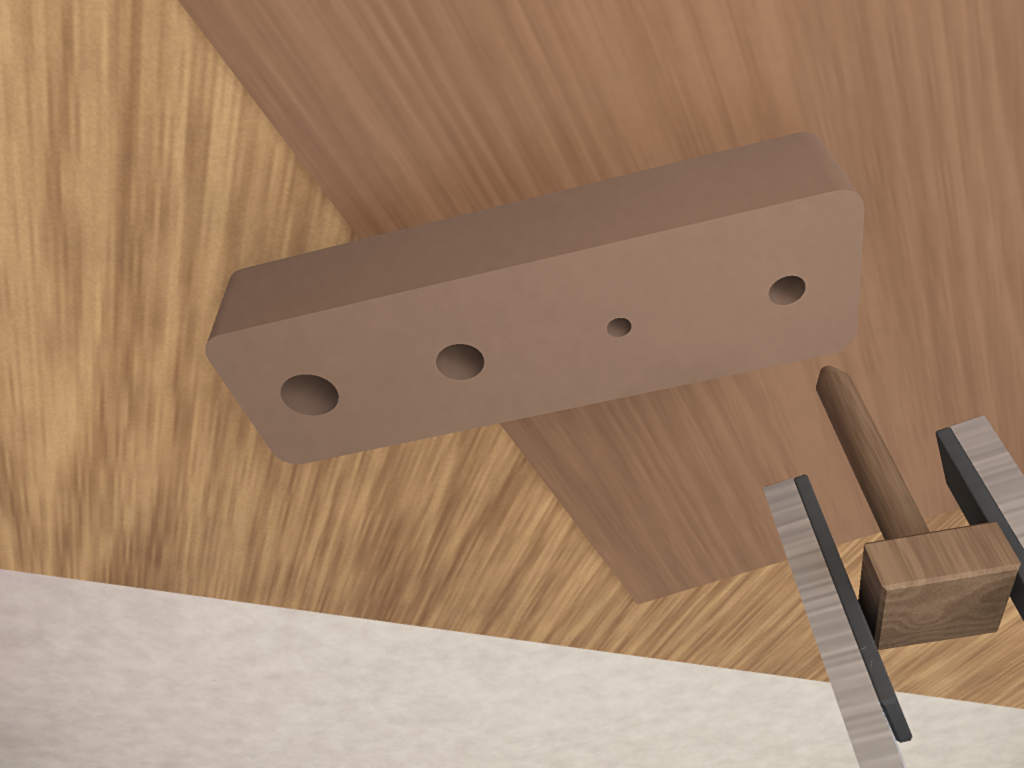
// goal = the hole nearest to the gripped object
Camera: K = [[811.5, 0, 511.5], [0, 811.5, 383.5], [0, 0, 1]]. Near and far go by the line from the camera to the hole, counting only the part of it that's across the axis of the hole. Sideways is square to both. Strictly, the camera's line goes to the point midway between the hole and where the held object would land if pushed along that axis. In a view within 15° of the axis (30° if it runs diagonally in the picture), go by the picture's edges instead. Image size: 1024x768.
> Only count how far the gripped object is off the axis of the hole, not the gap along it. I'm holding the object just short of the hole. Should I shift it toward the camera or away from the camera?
I should shift it toward the camera.
